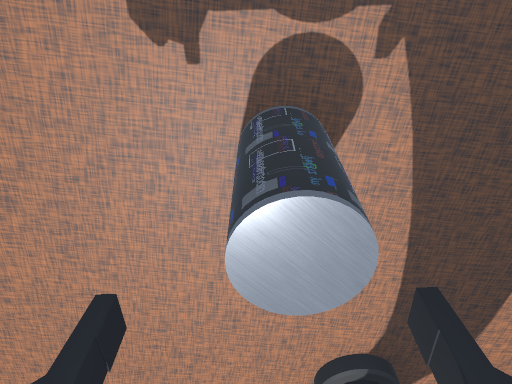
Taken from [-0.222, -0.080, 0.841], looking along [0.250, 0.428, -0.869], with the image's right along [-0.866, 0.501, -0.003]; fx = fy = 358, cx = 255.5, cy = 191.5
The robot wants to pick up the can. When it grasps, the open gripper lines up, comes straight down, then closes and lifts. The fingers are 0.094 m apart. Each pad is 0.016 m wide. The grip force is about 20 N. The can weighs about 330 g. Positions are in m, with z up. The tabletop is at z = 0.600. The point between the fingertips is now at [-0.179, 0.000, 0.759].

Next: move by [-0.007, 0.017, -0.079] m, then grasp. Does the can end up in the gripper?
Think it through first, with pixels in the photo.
Open fingertips: [201, 211] and [378, 206]
Their height above the table: 0.080 m
Way in: clear.
The fingers overlap it by 0.042 m from their tips.
Width at the pads: 0.065 m
Once gripped, the pads press on it head-on.
Weight: about 330 g
Center of mass: [289, 192], 0.001 m horizontally from the middle of where it's gripped
The pads can hold that.
Answer: Yes
